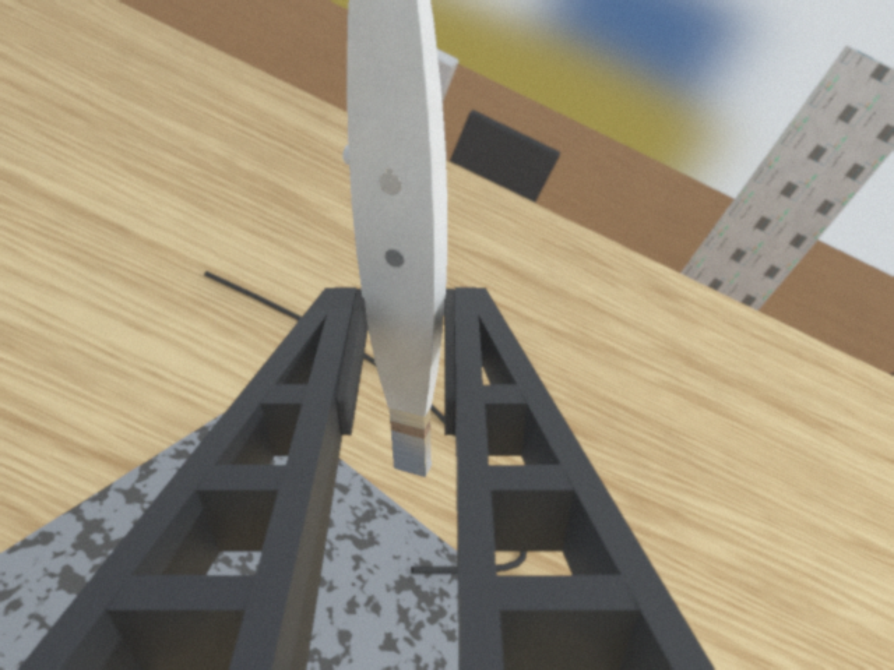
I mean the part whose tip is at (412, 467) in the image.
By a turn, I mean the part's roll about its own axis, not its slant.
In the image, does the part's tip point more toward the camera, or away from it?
away
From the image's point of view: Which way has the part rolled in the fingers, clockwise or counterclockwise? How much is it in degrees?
clockwise, 19°
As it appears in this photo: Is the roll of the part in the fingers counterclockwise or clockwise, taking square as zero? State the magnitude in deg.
clockwise, 19°
